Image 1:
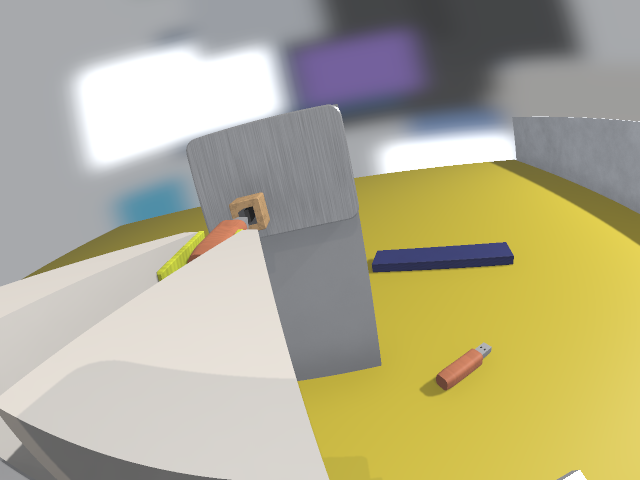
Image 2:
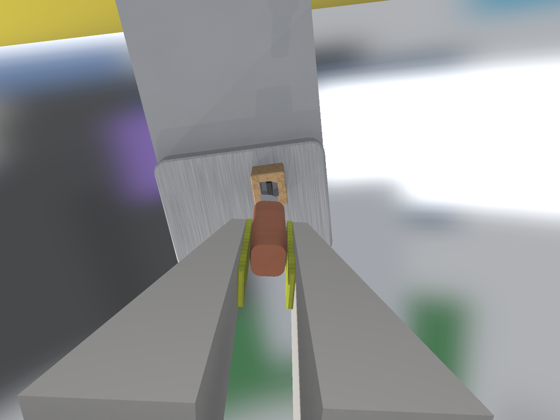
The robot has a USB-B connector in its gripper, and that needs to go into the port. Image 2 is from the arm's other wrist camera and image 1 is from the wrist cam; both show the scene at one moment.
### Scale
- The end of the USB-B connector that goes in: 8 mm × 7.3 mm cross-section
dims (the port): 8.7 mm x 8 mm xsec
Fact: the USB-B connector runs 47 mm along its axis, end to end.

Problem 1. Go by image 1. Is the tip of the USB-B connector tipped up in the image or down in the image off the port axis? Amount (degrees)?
0 deg
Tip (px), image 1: [240, 226]
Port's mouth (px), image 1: [247, 216]
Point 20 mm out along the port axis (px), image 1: [238, 228]
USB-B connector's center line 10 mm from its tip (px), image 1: [234, 233]
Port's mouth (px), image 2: [269, 190]
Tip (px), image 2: [269, 203]
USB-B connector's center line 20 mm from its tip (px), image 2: [268, 223]
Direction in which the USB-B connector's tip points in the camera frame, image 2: [-0.02, -0.39, 0.92]
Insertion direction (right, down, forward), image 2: [-0.02, -0.39, 0.92]
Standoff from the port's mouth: 16 mm
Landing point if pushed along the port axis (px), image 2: [269, 190]
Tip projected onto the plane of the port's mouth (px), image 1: [247, 216]
